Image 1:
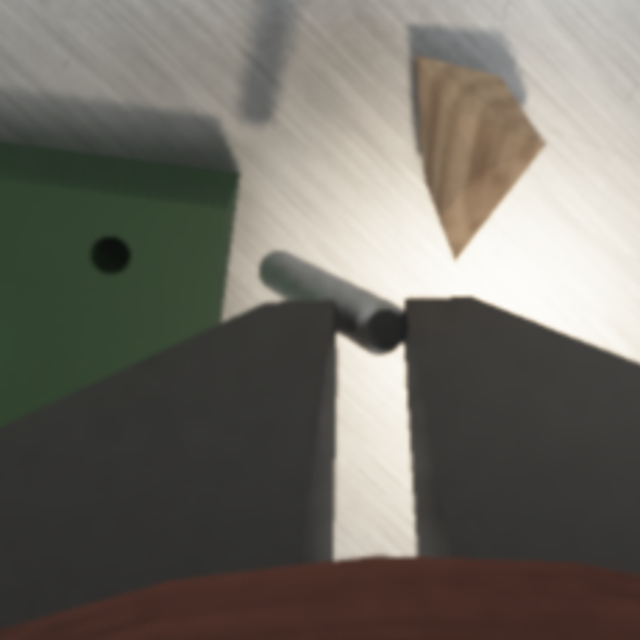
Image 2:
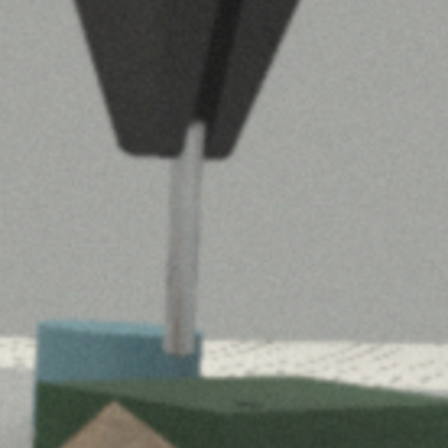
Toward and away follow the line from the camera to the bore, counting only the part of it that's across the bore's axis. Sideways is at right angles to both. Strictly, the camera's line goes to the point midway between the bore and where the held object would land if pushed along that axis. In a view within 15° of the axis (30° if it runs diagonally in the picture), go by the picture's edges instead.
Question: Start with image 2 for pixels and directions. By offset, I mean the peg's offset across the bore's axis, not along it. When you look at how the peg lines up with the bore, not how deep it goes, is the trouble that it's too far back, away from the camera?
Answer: No

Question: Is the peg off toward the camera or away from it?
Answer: toward

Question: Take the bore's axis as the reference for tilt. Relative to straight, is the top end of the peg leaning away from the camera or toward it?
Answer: It leans 22 degrees toward the camera.

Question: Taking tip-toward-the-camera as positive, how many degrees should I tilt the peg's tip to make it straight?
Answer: 22 degrees

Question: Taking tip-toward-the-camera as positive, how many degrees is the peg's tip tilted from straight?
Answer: -22 degrees

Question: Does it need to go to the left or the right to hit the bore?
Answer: right

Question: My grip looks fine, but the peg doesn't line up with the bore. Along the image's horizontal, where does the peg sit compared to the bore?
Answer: To the left of it.

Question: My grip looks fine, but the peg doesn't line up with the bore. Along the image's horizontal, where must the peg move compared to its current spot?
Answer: To the right of it.
